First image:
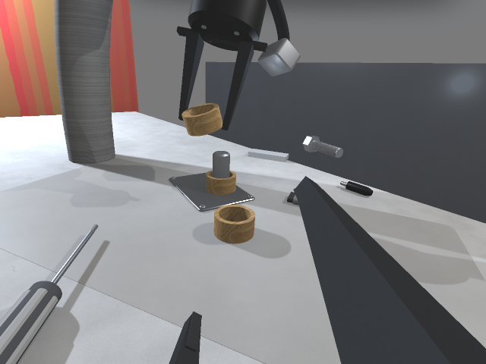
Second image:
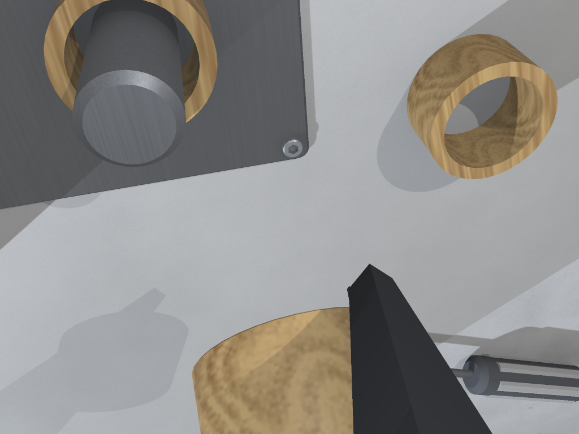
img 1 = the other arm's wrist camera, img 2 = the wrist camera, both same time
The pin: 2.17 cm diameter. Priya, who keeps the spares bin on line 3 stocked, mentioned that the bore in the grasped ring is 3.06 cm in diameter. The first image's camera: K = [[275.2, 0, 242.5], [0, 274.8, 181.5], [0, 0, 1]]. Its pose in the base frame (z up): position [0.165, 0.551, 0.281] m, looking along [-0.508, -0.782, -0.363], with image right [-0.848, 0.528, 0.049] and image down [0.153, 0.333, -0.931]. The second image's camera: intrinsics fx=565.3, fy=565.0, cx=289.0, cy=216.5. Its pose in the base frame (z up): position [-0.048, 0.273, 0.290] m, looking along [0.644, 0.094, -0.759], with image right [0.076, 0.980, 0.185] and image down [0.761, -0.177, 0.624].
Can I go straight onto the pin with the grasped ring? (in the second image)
No. Swing the grasped ring's tail end 3° to the left and 18° toward the viewer, pivoting on its leading end. Shift the grasped ring 26 mm to the left and 31 mm toward the viewer. Then push it straight on.
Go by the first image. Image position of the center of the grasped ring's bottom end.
(205, 128)
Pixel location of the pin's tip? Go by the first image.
(221, 152)
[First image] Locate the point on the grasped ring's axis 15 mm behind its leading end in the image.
(201, 115)
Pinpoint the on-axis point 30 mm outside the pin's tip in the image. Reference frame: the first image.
(222, 128)
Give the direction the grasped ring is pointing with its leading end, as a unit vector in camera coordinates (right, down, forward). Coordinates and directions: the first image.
[0.20, 0.82, 0.53]
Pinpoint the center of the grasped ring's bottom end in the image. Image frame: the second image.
(295, 353)
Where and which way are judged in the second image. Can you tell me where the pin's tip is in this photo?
(130, 126)
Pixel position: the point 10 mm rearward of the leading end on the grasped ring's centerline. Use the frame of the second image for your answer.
(309, 406)
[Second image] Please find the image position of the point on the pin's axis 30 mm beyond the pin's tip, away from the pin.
(124, 223)
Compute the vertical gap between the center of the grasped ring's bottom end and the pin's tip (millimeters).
36
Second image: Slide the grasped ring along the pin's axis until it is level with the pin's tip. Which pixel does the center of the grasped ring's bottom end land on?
(266, 229)
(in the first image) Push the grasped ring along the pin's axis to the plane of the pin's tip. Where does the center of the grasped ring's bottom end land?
(205, 160)
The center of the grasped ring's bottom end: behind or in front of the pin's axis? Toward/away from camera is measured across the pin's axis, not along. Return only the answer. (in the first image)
in front
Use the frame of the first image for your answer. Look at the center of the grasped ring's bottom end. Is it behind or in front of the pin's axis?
in front
